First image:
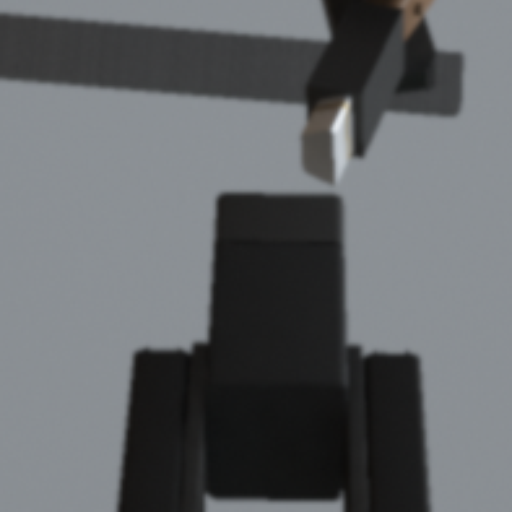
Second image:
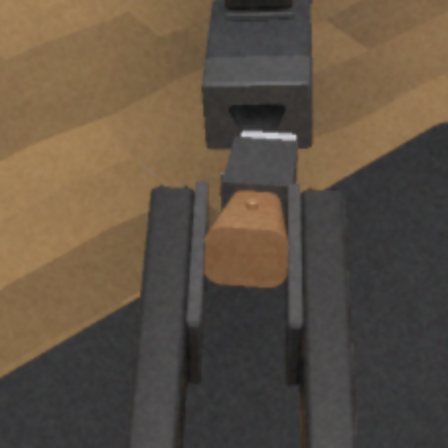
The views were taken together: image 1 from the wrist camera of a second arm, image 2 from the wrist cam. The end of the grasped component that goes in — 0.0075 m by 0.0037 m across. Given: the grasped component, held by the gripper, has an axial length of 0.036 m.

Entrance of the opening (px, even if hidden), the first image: (279, 250)
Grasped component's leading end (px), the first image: (318, 156)
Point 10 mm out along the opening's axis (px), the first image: (280, 182)
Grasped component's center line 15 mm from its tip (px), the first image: (358, 73)
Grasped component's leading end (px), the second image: (268, 145)
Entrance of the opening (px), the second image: (257, 117)
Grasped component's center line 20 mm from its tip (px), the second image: (257, 200)
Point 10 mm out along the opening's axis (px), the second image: (255, 160)
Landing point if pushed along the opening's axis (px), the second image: (271, 95)
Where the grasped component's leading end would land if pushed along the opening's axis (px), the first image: (318, 235)
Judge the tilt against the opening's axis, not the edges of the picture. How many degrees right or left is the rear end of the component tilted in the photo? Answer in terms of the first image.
17° right.
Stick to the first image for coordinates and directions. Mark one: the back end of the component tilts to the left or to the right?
right
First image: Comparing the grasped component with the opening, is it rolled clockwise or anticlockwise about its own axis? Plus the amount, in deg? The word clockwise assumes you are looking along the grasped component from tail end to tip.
Clockwise, 4°
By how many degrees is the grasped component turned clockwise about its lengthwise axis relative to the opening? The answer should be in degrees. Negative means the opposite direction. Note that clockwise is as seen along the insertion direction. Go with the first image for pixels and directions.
4
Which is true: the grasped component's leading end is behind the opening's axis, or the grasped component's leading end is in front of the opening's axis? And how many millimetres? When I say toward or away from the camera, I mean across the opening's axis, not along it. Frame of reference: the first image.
In front, 2 mm
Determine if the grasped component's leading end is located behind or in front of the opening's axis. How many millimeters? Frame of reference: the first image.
In front, 2 mm
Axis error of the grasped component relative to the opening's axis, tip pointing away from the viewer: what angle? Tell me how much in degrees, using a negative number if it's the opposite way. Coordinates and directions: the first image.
-2
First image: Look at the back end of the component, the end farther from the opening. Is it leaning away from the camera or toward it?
Away
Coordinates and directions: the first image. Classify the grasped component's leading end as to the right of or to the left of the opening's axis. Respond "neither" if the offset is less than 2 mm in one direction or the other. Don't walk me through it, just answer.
Right
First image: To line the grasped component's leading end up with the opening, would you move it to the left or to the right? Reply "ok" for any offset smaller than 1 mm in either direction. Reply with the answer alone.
Left
